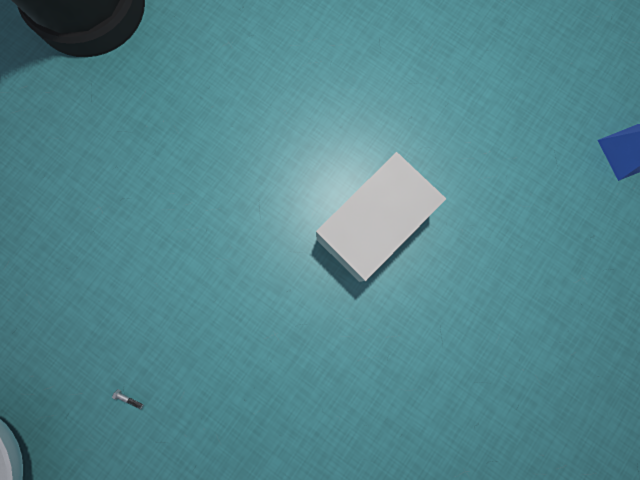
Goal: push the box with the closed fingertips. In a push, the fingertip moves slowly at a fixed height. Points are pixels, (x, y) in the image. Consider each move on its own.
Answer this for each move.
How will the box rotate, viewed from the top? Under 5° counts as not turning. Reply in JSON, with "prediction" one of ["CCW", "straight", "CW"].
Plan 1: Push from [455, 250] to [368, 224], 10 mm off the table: {"prediction": "straight"}
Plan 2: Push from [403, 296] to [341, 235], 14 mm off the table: {"prediction": "CW"}
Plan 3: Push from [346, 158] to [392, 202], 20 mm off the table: {"prediction": "CW"}
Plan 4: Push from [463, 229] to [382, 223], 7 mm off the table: {"prediction": "CCW"}
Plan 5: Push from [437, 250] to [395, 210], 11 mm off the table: {"prediction": "CCW"}
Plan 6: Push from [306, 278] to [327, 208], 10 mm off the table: {"prediction": "CW"}
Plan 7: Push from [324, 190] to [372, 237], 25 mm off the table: {"prediction": "CCW"}
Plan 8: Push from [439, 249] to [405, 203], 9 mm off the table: {"prediction": "CCW"}
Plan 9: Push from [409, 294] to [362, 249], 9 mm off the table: {"prediction": "CW"}
